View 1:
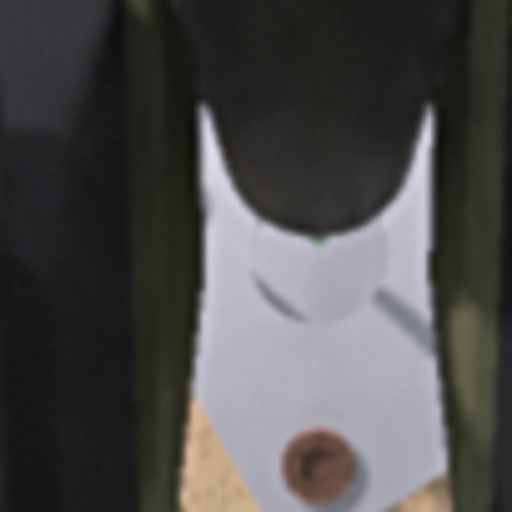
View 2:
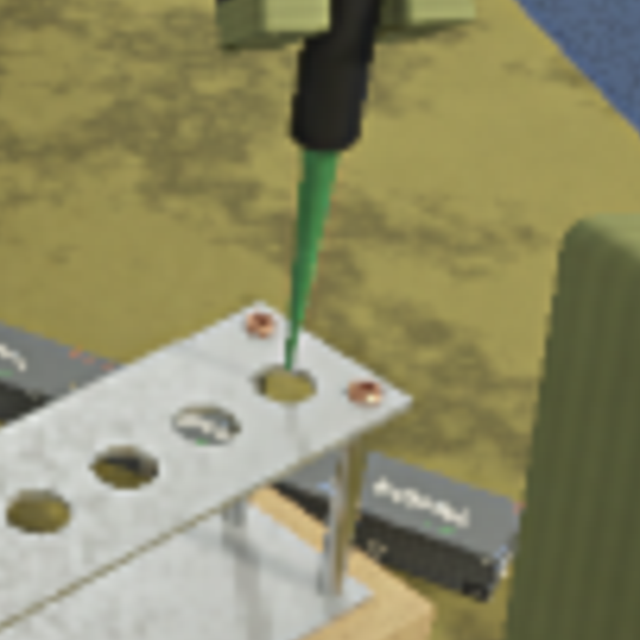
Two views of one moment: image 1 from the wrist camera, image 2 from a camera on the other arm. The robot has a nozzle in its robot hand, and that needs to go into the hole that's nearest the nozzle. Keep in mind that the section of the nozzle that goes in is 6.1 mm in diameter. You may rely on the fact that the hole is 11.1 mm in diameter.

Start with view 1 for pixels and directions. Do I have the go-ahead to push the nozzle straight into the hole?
Yes. It's lined up and straight, so push it straight in.
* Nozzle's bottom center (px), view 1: [319, 238]
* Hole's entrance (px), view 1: [319, 253]
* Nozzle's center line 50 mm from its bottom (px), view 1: [318, 128]
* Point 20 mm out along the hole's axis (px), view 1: [319, 222]
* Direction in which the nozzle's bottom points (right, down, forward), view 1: [-0.04, 0.27, 0.96]
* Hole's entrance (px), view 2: [284, 384]
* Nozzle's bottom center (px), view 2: [288, 368]
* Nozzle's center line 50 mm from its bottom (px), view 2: [327, 112]
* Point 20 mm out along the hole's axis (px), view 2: [298, 289]
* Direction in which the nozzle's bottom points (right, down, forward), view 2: [0.03, 0.80, 0.60]
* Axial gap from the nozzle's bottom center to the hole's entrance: 3.9 mm
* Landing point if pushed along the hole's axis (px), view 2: [285, 386]
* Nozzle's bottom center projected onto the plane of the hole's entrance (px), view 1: [319, 244]
